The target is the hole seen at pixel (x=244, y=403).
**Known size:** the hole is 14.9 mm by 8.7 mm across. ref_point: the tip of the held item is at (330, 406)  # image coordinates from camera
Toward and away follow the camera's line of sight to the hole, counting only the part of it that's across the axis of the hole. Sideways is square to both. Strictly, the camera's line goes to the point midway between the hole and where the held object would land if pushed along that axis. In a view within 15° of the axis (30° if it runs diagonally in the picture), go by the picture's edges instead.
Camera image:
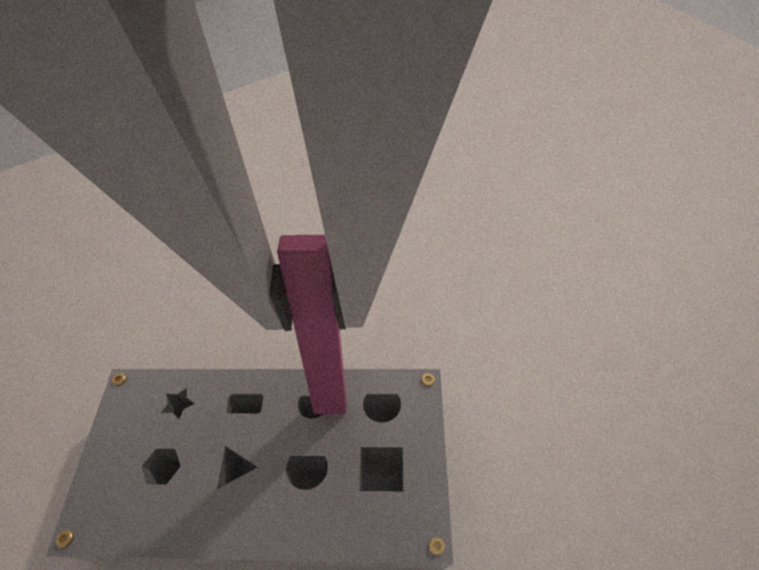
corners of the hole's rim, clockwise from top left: (229, 394), (263, 394), (260, 413), (225, 413)
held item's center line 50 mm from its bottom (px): (318, 333)
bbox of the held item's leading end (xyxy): [315, 400, 345, 413]
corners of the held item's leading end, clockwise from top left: (316, 400), (345, 400), (344, 413), (315, 413)
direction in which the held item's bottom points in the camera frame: [0.01, 0.61, 0.79]
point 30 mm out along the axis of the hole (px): (221, 372)
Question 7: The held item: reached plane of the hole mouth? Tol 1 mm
yes
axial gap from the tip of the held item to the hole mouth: 0.7 mm
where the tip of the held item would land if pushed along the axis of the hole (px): (330, 407)
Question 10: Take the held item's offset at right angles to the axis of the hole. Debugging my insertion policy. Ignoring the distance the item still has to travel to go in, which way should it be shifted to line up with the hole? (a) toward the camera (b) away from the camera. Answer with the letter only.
b
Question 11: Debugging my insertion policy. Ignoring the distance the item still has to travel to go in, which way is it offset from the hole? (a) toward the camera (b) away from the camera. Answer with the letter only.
a
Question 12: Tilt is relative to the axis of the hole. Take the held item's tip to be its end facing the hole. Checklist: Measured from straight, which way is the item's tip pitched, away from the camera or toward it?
The tip is pitched 4.4° toward the camera.
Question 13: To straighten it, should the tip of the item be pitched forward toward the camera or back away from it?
The tip should be pitched back away from the camera.
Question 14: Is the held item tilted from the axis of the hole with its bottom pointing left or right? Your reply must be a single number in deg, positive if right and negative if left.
-5.1
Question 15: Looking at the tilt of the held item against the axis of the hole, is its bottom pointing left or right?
left
